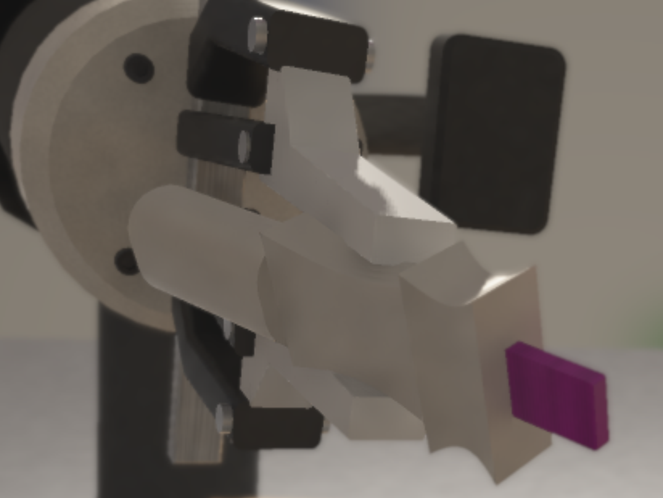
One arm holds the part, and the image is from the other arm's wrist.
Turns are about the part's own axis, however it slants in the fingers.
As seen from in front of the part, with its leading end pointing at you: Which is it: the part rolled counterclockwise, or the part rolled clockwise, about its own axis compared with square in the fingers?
counterclockwise

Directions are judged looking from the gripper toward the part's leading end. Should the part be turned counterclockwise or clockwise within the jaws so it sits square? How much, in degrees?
counterclockwise, 21.9 degrees
